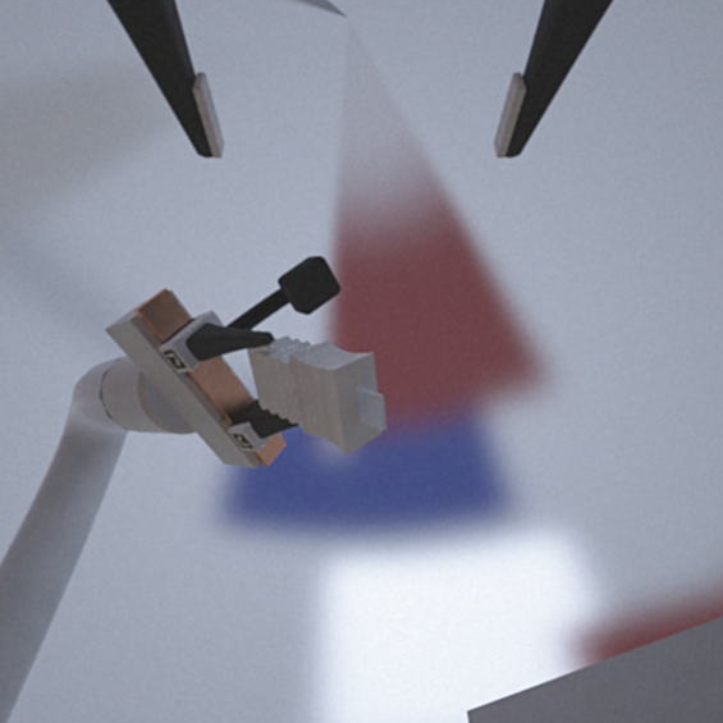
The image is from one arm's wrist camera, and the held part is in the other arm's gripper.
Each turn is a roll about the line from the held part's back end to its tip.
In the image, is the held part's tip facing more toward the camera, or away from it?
Toward
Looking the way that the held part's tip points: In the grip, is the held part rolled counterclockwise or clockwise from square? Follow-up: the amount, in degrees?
Counterclockwise, 19.7°
